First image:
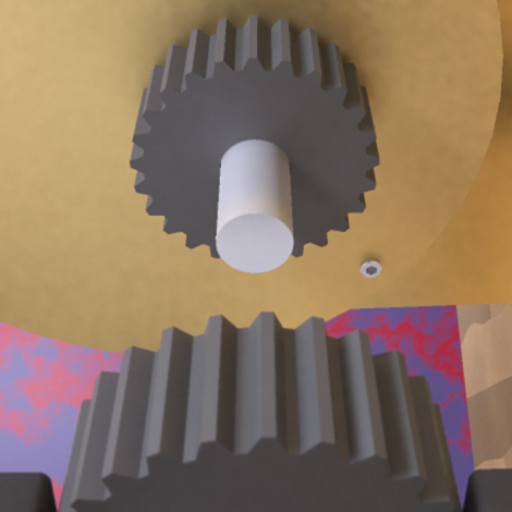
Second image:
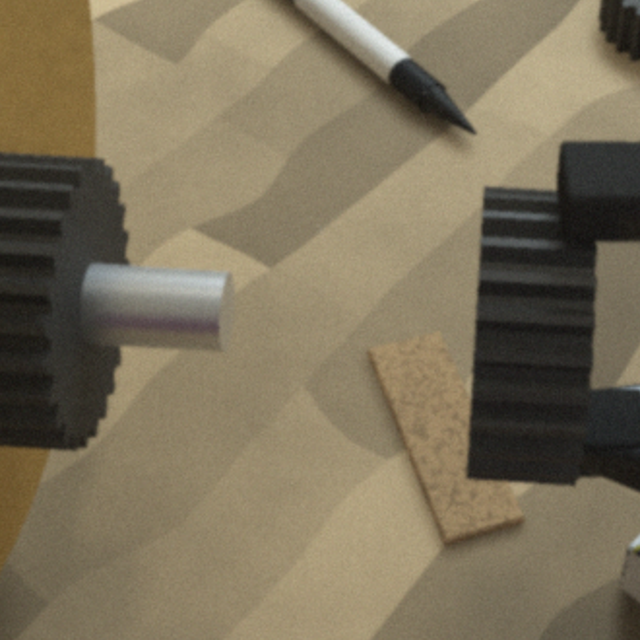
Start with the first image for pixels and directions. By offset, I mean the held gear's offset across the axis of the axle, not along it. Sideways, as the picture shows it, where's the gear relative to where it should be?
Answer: Too far right
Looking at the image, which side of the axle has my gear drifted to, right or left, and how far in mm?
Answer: Right, 1 mm
